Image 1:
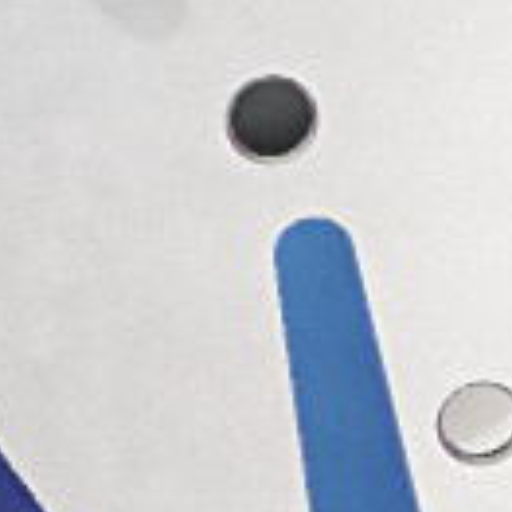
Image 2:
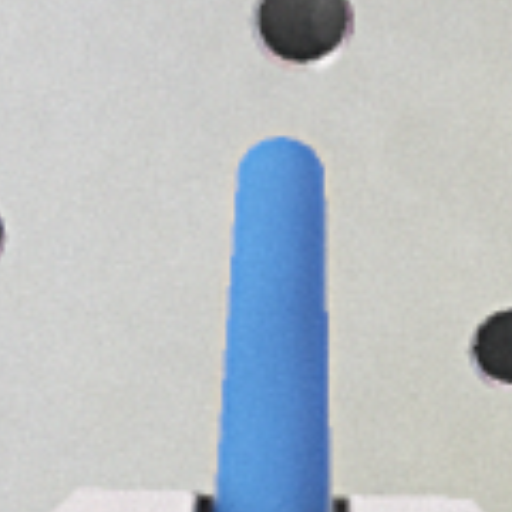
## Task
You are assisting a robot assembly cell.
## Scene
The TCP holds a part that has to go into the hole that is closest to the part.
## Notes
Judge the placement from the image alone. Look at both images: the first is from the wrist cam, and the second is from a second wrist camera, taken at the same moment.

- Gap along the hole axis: 3.32 cm
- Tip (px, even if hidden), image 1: (313, 252)
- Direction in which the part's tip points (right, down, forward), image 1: [0.00, -0.19, 0.98]
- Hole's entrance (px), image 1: (271, 120)
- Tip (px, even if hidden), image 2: (280, 175)
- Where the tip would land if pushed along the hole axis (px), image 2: (289, 23)
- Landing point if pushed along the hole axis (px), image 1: (283, 119)
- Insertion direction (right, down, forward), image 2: [0.03, -0.52, 0.85]
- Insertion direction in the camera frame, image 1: [-0.01, -0.19, 0.98]
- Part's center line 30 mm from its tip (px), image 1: (348, 432)
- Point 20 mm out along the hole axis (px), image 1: (287, 194)
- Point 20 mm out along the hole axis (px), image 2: (298, 108)
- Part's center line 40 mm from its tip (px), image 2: (274, 449)
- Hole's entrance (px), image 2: (302, 22)
